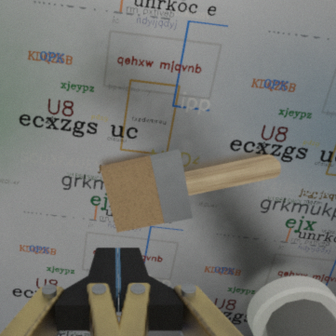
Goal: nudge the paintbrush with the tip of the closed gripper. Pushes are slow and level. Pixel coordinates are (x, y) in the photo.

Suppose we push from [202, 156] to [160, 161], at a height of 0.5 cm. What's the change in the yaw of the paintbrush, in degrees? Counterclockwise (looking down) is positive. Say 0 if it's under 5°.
22
